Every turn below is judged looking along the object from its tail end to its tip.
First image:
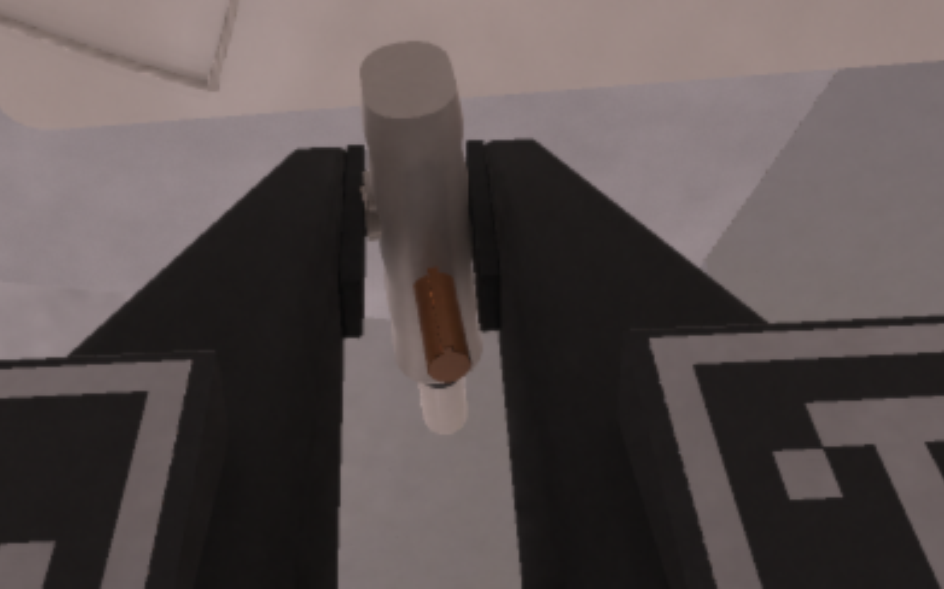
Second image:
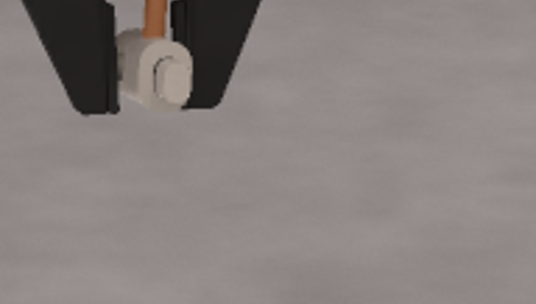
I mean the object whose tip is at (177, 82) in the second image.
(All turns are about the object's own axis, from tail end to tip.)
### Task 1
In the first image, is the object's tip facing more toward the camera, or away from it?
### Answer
Away
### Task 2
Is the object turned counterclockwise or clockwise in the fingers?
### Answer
Counterclockwise
